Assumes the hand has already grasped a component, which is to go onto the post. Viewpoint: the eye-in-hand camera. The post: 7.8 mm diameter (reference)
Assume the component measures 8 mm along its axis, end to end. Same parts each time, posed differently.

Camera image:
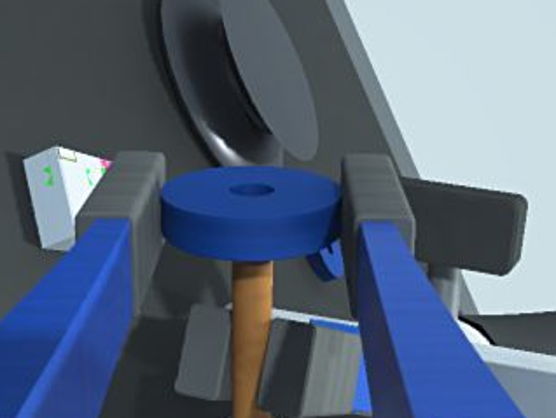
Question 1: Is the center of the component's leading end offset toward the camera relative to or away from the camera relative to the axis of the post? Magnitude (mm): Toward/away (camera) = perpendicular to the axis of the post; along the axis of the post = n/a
0.0 mm
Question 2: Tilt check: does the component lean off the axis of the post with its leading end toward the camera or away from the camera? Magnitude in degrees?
0°

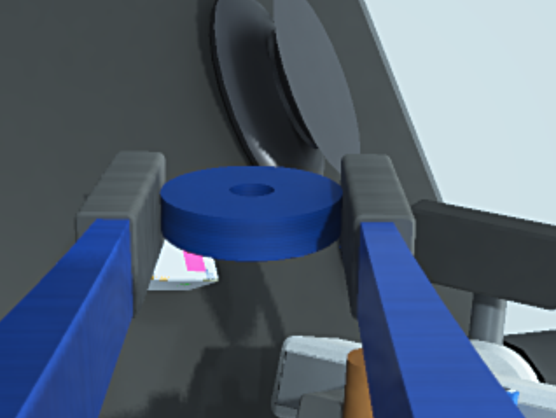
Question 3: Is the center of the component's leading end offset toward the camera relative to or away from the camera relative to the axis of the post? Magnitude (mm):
0.0 mm
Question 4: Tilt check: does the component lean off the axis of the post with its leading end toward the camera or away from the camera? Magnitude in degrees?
toward, 3°

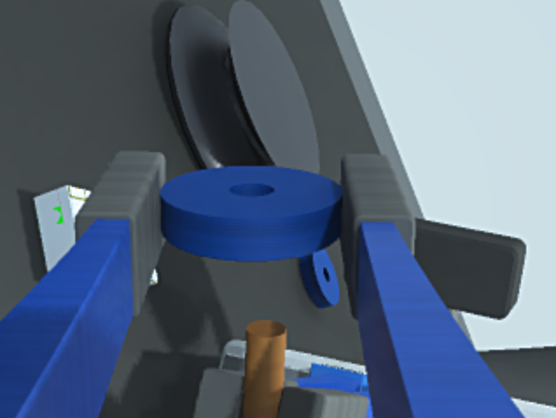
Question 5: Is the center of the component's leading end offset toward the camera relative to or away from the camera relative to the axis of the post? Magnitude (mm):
0.0 mm
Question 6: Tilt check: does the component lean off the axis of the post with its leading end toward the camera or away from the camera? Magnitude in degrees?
0°

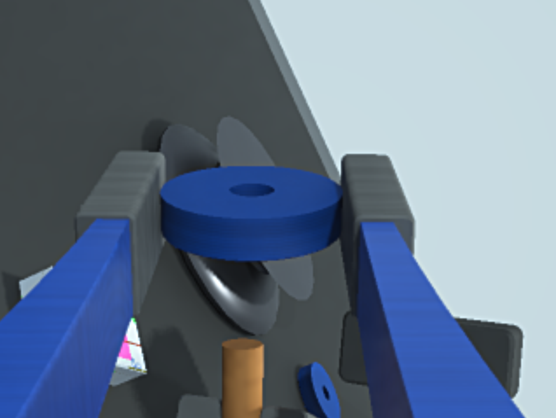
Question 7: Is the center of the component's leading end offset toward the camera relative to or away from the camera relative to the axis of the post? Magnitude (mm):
away, 0.6 mm
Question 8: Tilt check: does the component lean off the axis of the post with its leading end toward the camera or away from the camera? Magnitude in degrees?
away, 11°

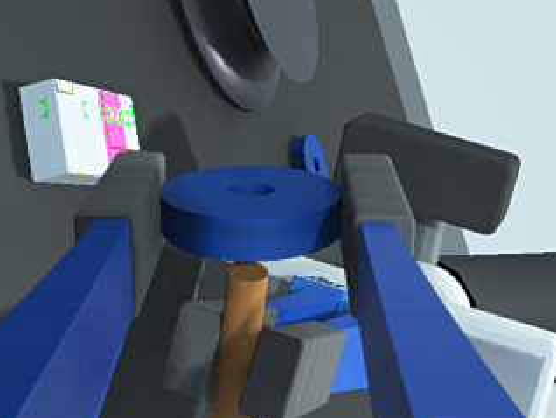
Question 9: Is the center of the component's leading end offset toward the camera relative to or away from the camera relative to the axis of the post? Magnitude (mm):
away, 1.4 mm
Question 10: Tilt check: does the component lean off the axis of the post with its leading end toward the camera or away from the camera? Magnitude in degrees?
toward, 9°

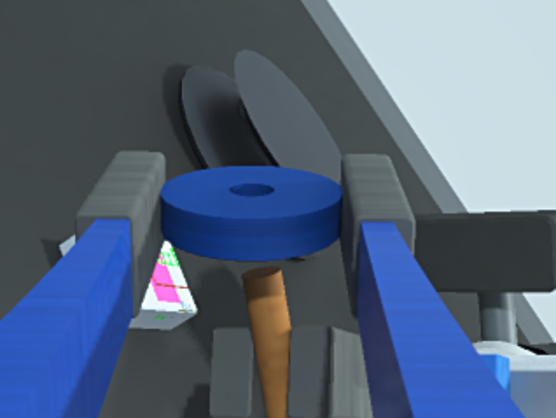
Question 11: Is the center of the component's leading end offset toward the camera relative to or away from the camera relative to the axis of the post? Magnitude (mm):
toward, 5.1 mm
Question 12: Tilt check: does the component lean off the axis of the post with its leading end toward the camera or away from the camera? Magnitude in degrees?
away, 7°

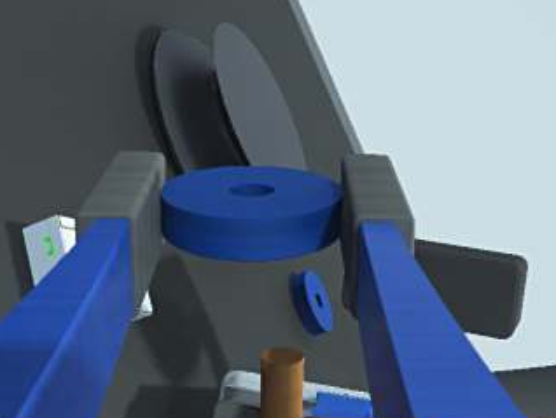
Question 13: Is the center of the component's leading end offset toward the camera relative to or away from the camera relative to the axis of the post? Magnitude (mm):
away, 10.8 mm
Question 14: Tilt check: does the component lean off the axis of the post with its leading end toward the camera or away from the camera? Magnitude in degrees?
away, 2°

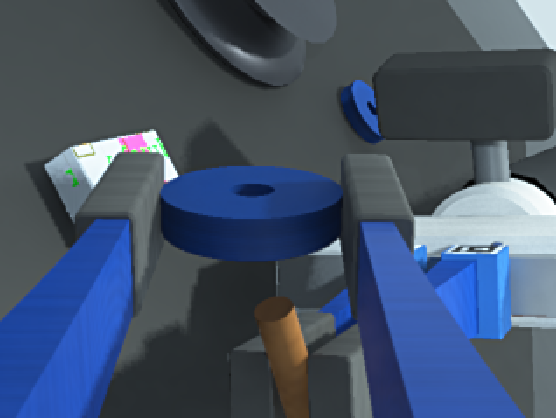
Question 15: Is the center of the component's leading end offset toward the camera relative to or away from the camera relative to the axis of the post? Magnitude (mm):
away, 4.4 mm
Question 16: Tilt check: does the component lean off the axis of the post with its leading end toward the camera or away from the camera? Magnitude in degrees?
toward, 11°
